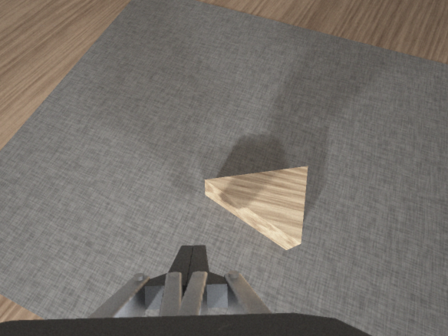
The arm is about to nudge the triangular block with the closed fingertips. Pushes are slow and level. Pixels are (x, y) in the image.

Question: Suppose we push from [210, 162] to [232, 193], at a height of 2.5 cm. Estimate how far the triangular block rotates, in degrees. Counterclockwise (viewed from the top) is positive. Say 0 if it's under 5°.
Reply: 28
